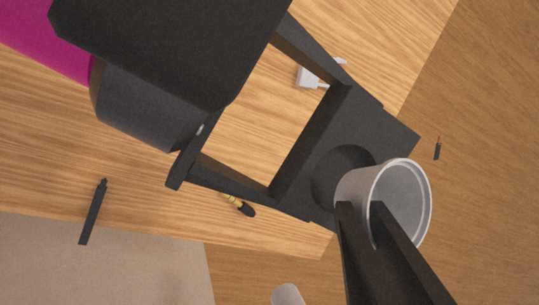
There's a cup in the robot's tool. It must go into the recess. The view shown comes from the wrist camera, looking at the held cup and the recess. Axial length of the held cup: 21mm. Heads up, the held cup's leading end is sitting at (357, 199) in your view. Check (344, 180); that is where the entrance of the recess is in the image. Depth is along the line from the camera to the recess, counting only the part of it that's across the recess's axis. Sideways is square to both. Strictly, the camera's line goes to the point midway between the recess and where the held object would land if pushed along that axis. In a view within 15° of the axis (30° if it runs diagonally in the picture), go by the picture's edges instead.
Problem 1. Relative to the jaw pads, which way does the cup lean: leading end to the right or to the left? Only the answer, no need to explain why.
left

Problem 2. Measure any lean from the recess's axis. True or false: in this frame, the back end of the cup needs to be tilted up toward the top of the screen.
False

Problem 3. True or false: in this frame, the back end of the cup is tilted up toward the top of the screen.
True

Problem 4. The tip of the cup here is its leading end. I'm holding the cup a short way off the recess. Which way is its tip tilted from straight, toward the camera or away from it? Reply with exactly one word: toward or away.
toward

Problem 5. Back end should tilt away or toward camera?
toward

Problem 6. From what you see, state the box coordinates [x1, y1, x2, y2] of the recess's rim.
[310, 144, 377, 214]

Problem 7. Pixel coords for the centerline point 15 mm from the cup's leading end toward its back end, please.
(388, 205)

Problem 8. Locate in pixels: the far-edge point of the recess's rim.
(368, 198)

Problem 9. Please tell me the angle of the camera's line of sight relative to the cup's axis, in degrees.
48

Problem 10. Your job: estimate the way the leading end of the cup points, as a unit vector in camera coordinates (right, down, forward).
[-0.48, -0.01, 0.88]

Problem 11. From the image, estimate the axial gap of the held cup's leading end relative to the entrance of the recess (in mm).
15

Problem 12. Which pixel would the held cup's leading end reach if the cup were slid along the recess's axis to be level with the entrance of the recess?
(340, 186)
